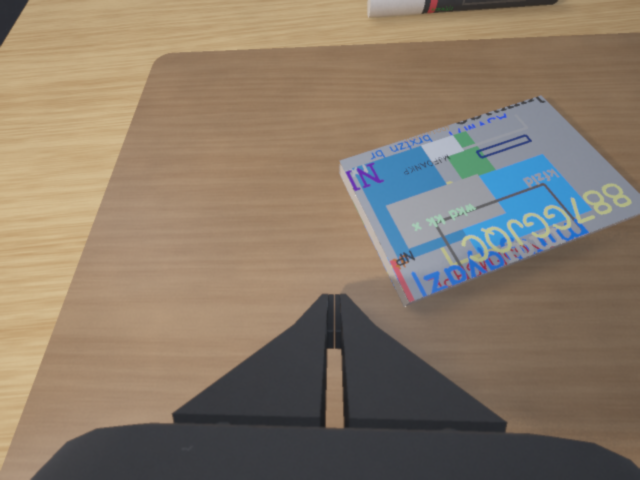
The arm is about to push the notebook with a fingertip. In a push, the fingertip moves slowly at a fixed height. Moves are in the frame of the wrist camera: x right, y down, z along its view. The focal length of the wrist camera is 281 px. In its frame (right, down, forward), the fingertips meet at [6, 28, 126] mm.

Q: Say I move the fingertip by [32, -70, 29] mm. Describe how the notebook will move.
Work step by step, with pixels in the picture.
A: The push goes from [334, 301] to [390, 163].
In the picture, it goes mostly up.
The center of mass is at [480, 188].
The push's line passes left of the center of mass.
Pushing up, left of the center of mass, turns it clockwise.
Answer: It slides, and turns clockwise by about 25° (seen from above).
